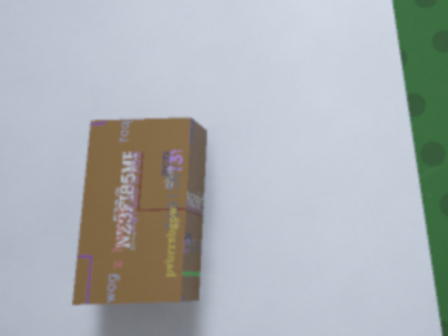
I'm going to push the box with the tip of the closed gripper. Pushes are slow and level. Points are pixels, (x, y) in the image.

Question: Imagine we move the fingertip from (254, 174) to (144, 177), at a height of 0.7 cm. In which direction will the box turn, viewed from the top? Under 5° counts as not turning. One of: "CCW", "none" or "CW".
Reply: CCW
